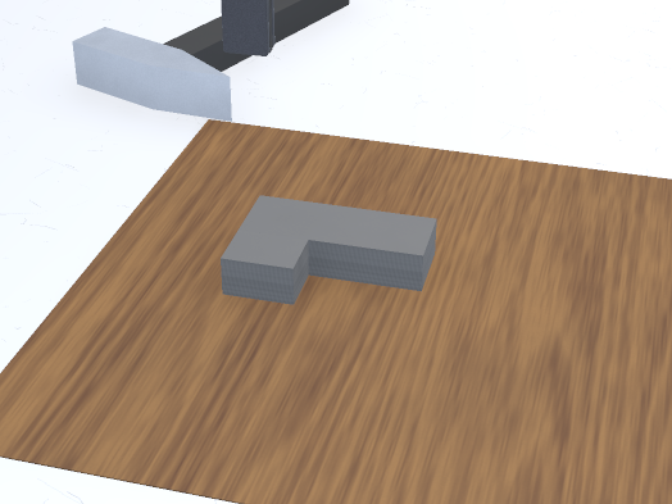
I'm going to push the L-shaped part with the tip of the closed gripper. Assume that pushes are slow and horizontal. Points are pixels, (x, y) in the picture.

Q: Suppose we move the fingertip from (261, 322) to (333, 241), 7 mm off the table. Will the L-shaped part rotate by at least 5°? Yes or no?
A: No
